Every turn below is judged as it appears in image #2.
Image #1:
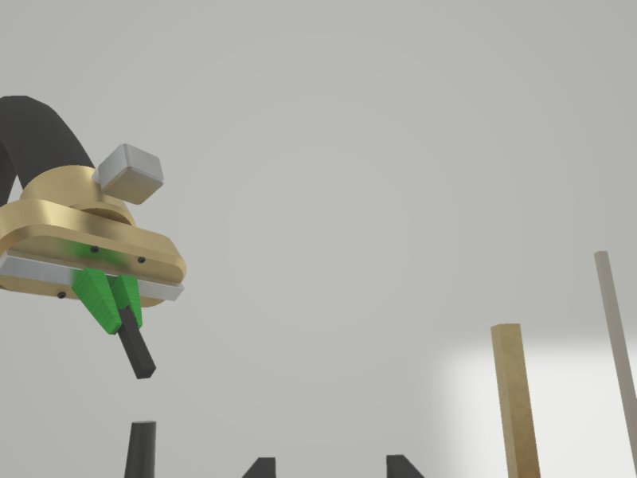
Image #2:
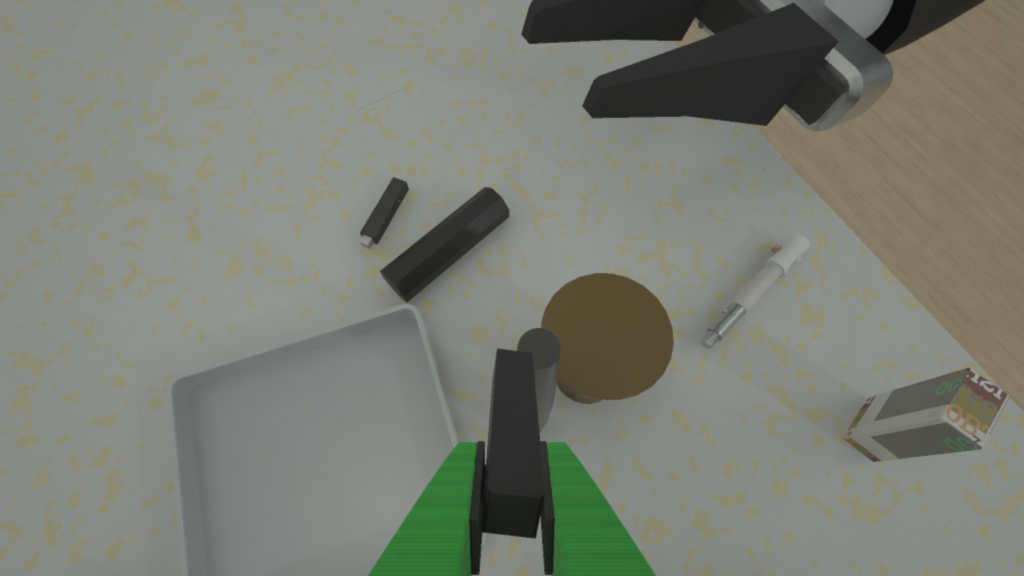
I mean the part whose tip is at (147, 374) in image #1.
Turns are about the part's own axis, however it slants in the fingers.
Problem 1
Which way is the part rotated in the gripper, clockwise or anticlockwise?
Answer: clockwise
